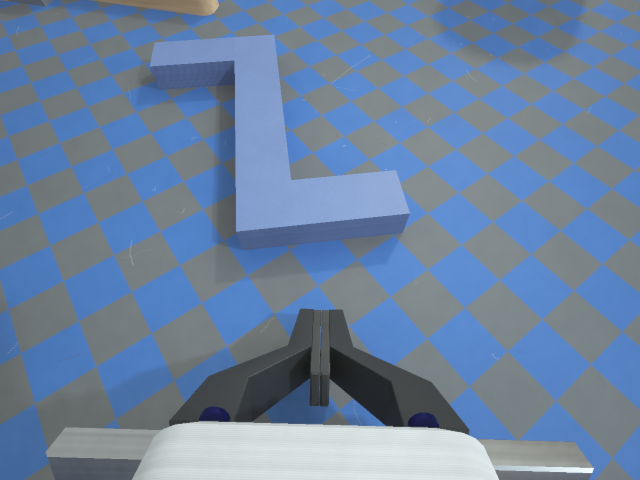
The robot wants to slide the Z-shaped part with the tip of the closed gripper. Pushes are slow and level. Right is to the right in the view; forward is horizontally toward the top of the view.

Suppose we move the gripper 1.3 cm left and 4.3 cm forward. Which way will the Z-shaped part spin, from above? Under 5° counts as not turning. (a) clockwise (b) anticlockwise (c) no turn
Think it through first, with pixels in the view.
The push goes from (321, 323) to (285, 209).
In the view, it goes mostly up.
The center of mass is at (261, 124).
The push's line passes through the center of mass.
Pushing up, through the center of mass, slides it with almost no turn.
Answer: c
